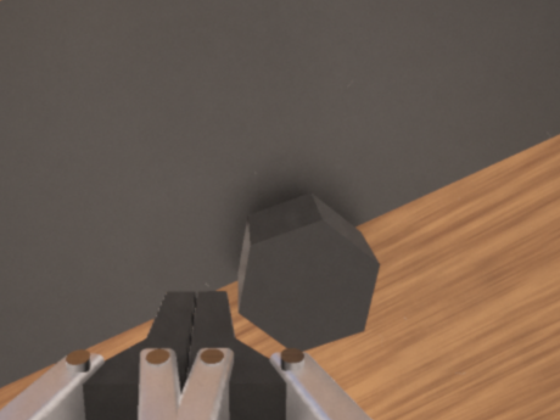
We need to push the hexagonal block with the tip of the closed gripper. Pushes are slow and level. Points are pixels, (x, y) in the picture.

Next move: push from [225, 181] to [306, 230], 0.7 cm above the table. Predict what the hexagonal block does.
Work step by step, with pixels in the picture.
In the picture, it goes mostly right.
The center of mass is at [303, 270]. Projected to the push's height, it's at [300, 259].
The push's line passes above the center of mass.
Pushing right, above the center of mass, turns it clockwise.
Answer: It slides, and turns clockwise by about 25° (seen from above).
